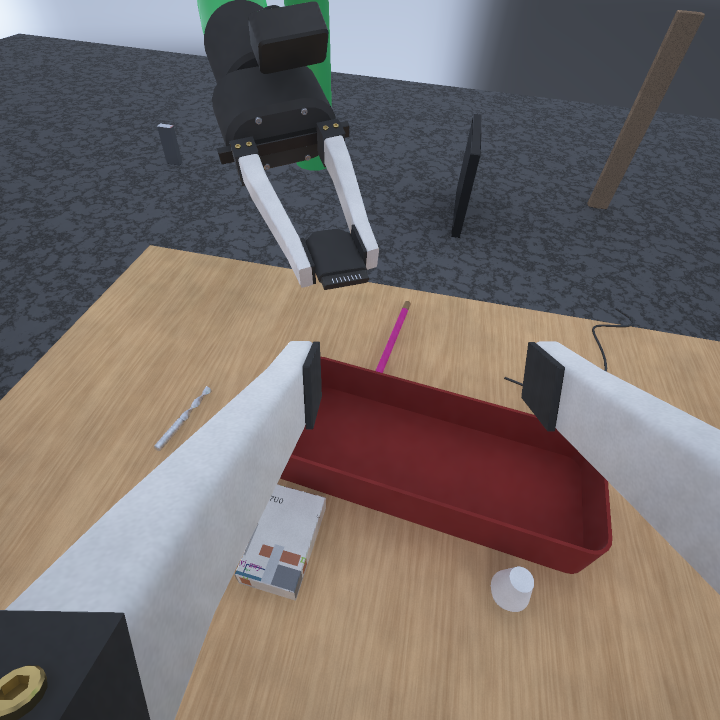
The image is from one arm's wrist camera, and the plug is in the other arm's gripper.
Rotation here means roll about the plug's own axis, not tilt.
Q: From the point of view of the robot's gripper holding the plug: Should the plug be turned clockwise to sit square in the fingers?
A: Yes
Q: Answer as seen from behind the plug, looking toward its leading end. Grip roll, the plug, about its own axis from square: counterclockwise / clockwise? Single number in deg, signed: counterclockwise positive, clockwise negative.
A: 10
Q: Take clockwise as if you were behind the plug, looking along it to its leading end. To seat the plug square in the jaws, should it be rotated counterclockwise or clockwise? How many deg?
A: 10° clockwise
